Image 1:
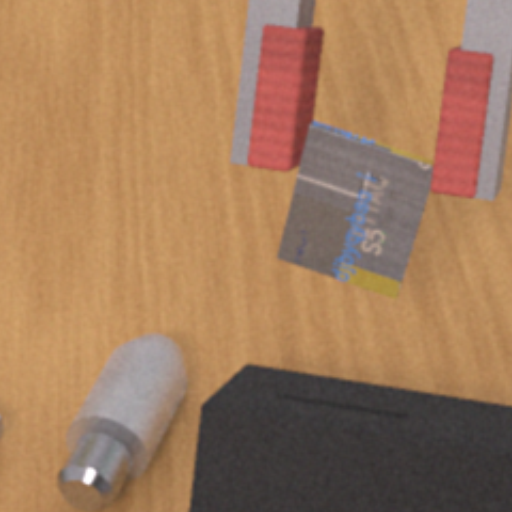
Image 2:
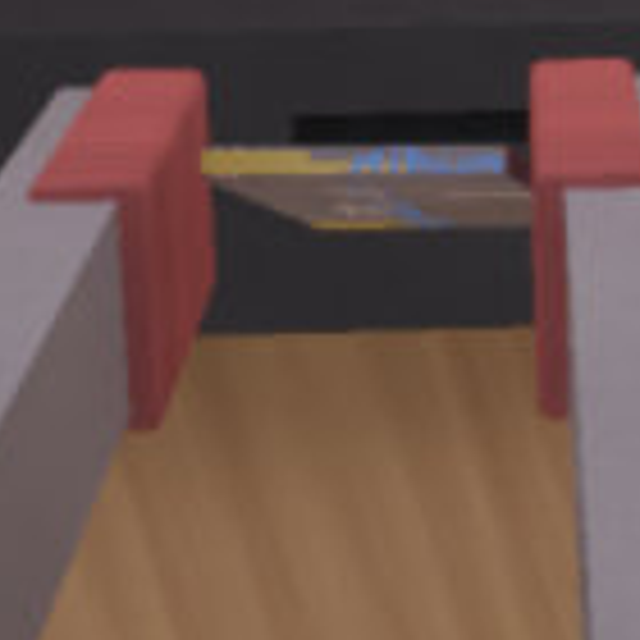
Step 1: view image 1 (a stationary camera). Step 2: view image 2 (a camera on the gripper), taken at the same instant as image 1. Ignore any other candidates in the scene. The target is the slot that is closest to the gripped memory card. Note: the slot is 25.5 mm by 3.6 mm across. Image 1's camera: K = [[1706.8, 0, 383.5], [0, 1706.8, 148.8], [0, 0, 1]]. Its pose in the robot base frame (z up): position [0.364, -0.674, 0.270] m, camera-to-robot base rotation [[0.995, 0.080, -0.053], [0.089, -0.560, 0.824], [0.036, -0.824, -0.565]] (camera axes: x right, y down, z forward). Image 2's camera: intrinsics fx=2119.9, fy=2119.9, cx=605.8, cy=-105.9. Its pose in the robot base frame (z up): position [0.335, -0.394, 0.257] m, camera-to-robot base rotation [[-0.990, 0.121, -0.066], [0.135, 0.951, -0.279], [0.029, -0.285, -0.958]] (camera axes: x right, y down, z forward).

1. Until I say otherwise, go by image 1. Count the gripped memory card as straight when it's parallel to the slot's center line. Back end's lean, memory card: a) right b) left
a
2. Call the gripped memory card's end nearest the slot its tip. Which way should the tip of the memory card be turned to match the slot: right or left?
Right
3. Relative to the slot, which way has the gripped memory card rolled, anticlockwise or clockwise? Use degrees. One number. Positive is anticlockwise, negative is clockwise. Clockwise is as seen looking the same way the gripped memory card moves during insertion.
0
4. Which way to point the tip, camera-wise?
Toward the camera.
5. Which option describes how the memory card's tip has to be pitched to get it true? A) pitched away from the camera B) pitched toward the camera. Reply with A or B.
B
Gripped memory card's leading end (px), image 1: (337, 276)
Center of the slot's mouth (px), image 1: (341, 406)
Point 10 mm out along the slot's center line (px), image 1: (347, 355)
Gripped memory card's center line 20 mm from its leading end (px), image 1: (359, 195)
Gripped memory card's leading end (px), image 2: (448, 215)
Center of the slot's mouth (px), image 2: (418, 129)
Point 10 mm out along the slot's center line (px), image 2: (414, 161)
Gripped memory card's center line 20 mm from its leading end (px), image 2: (391, 183)
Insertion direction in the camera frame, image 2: [-0.04, -0.21, 0.98]
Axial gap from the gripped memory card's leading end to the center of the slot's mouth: 24.7 mm
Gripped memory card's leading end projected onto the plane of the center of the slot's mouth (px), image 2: (456, 128)
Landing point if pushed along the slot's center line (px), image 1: (321, 402)
